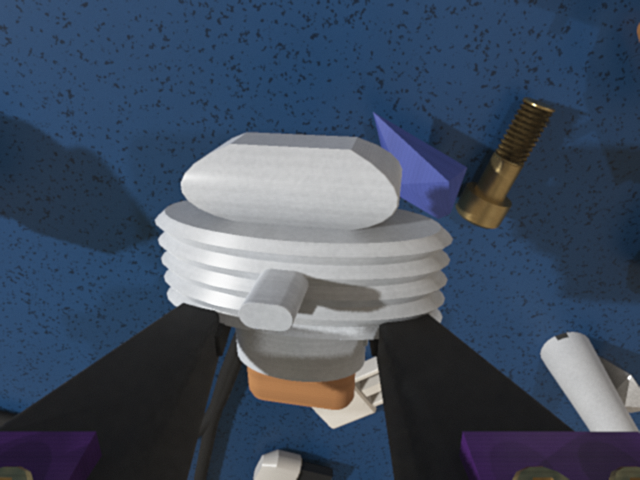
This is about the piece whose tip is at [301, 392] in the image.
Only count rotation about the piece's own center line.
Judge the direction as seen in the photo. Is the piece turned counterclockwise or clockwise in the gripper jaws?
Clockwise
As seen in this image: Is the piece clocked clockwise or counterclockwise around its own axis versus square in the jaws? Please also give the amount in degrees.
Clockwise, 11°
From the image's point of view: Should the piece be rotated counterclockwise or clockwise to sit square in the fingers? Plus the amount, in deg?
Counterclockwise, 11°
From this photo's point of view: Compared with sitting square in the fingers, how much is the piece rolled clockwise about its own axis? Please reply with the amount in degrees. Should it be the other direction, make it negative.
11
